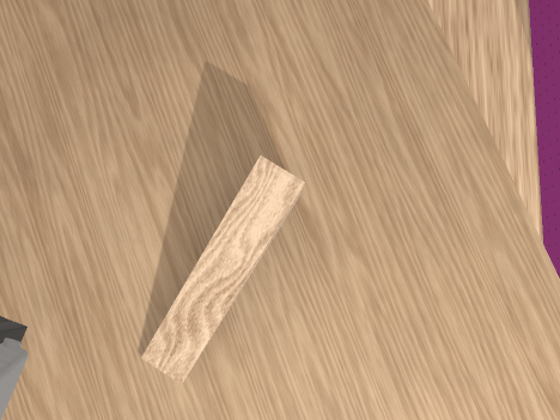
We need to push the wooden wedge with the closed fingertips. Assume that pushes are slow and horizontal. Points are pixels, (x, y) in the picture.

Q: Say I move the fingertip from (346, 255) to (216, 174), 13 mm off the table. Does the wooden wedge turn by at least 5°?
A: Yes
